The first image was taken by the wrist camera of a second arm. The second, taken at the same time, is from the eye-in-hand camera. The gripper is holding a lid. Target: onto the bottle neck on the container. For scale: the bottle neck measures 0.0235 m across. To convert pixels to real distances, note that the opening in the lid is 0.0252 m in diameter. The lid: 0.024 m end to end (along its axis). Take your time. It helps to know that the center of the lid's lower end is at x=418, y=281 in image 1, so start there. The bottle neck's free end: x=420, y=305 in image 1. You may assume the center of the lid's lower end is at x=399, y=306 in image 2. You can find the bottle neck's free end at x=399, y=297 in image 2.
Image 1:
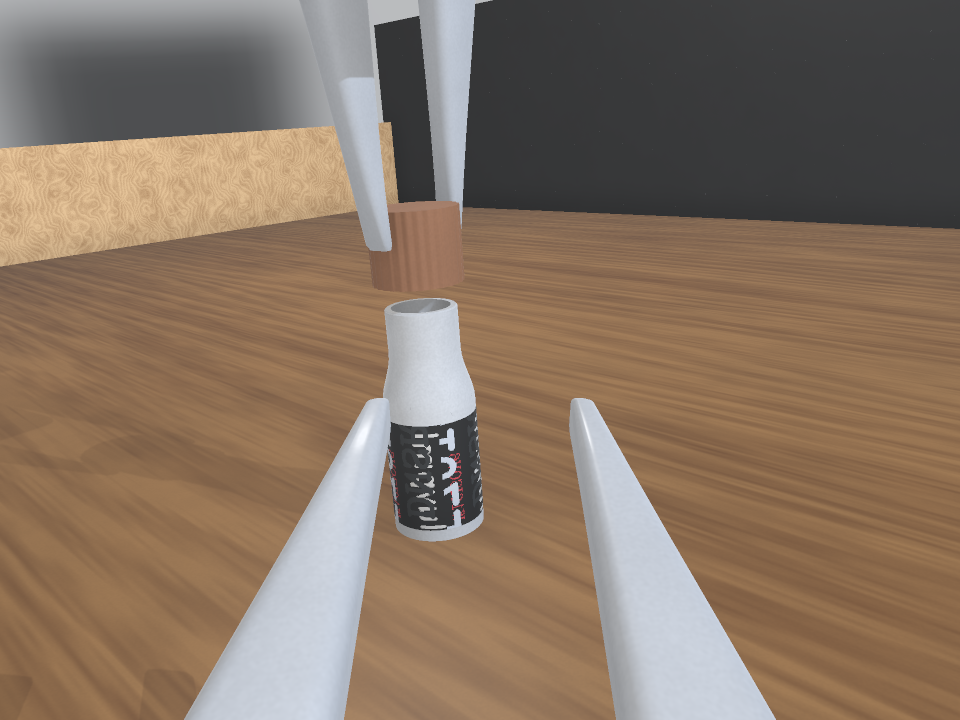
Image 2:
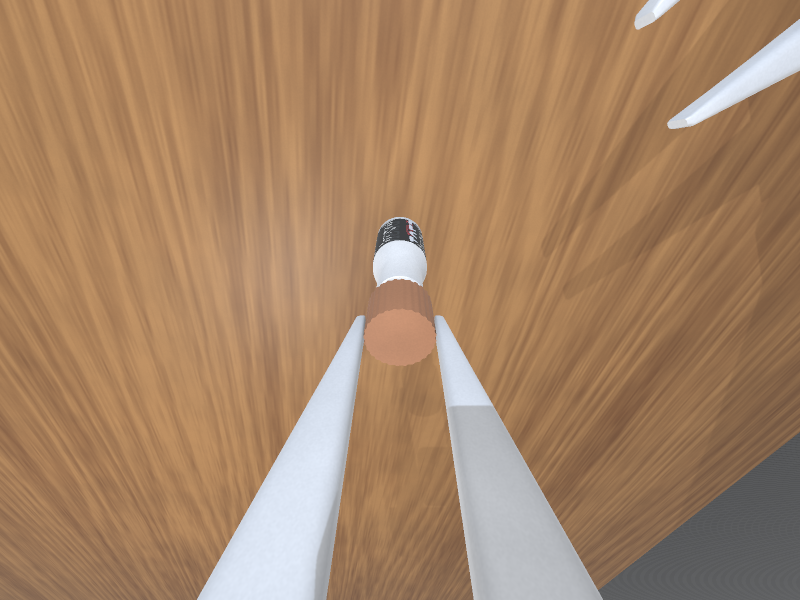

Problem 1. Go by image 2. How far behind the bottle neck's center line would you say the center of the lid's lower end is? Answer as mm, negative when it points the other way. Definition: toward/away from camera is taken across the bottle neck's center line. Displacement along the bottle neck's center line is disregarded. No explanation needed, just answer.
0
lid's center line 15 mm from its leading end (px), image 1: x=414, y=234
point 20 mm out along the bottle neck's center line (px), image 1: x=415, y=243
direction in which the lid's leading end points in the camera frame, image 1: [0.07, 0.95, 0.29]
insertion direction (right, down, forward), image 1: [0.07, 0.95, 0.29]
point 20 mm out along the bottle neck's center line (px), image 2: x=399, y=322
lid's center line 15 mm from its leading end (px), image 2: x=399, y=326
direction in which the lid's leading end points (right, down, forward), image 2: [0.00, -0.53, 0.85]
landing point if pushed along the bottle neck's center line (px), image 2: x=399, y=297
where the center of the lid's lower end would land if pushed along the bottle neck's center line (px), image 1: x=420, y=305
